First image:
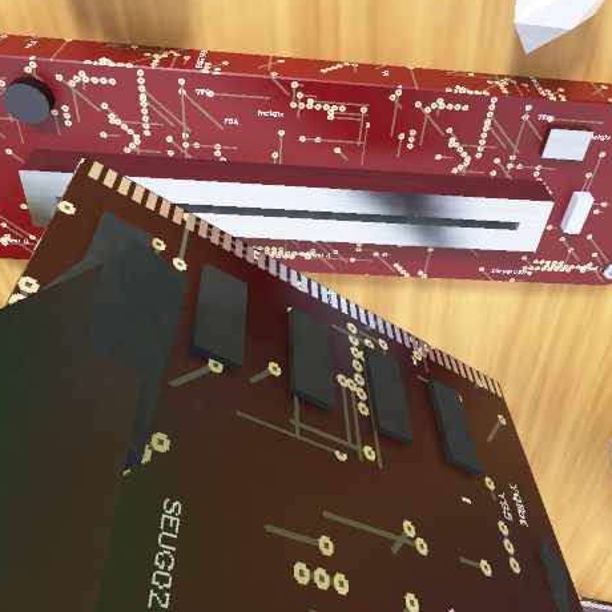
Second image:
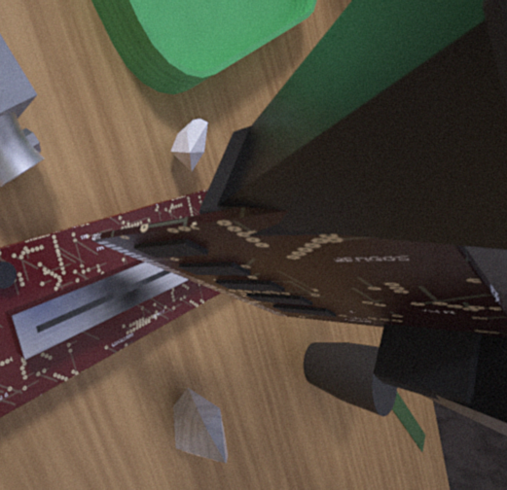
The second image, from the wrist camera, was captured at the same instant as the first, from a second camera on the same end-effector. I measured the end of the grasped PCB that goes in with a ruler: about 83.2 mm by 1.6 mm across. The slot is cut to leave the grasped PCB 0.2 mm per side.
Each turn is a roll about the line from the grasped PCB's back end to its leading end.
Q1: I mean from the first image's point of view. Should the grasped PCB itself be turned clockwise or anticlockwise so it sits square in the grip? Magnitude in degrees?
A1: 12.1 deg clockwise
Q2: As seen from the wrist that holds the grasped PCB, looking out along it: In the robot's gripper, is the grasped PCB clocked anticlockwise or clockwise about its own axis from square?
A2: anticlockwise
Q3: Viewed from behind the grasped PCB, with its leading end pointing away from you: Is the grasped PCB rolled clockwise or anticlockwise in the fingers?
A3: anticlockwise
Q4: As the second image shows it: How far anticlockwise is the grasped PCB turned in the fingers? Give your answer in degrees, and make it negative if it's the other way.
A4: +12.1
